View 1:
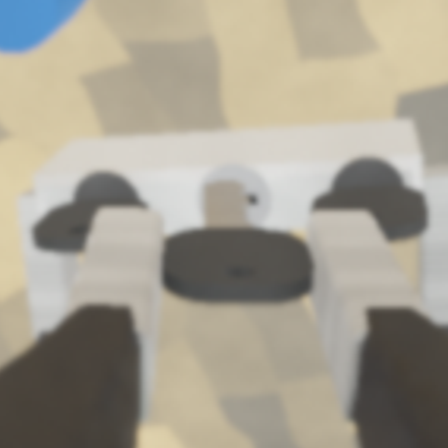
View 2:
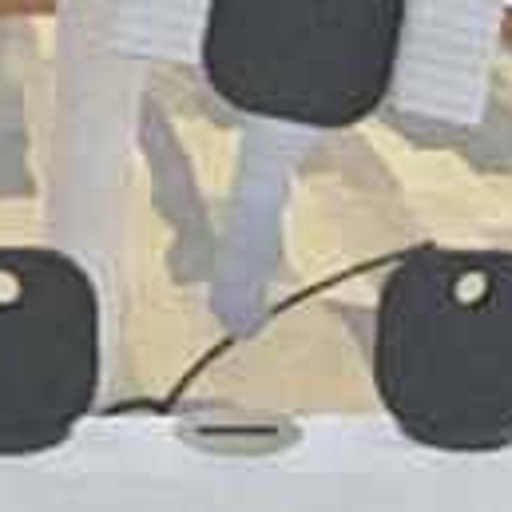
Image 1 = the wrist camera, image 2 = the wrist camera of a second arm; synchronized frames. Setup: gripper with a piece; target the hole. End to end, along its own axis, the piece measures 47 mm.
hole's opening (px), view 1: [234, 200]
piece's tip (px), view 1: [227, 184]
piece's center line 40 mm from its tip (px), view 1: [237, 273]
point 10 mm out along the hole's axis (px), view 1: [226, 218]
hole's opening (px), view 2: [237, 430]
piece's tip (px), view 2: [239, 336]
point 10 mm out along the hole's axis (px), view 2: [239, 347]
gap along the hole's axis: 9.2 mm
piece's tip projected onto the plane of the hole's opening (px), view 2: [237, 410]
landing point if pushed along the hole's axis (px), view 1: [233, 168]
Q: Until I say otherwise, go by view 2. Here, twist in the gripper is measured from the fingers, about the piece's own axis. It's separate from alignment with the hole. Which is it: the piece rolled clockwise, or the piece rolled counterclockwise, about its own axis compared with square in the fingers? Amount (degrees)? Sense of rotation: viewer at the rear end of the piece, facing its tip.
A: 0 degrees
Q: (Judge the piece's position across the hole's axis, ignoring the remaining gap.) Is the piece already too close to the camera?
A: No
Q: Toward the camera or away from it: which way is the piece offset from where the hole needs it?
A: Away
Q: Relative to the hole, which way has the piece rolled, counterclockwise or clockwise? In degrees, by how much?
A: clockwise, 7 degrees
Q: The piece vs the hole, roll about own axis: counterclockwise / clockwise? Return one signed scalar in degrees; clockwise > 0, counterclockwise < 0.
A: 7
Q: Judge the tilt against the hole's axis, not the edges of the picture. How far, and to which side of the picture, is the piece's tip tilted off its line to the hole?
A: 10° to the left
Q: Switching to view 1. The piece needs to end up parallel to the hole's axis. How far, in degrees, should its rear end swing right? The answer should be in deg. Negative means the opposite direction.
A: -9
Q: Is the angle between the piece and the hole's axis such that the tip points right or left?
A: left
